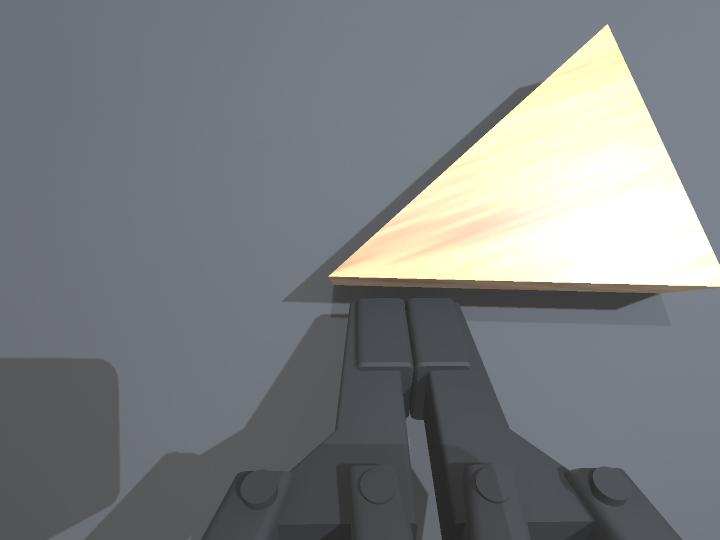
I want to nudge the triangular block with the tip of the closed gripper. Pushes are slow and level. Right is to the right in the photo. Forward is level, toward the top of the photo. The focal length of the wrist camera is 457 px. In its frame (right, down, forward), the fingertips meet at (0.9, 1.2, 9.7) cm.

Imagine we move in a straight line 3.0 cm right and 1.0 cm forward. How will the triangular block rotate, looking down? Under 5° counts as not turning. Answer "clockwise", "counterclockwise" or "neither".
neither

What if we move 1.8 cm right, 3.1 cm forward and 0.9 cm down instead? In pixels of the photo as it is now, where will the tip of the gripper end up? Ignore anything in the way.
(473, 194)
